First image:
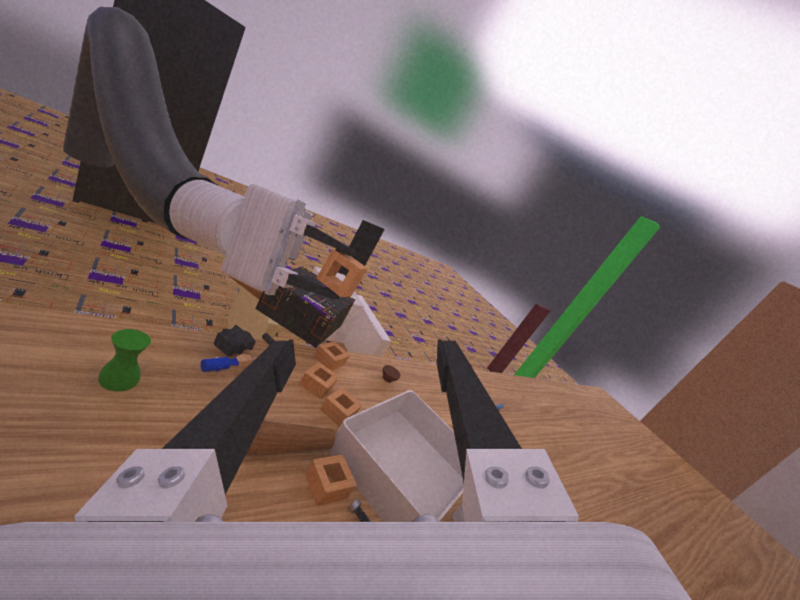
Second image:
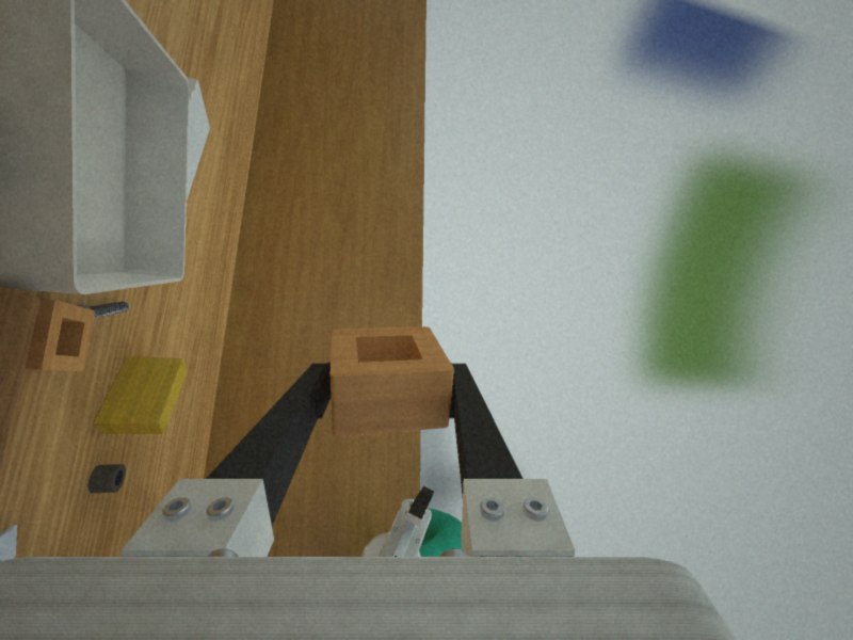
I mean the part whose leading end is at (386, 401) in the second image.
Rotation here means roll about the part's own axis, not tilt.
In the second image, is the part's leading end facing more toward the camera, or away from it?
Away

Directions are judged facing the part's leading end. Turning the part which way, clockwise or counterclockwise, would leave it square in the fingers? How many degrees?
12° counterclockwise

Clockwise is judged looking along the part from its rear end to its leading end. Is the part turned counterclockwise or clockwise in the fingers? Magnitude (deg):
12° counterclockwise
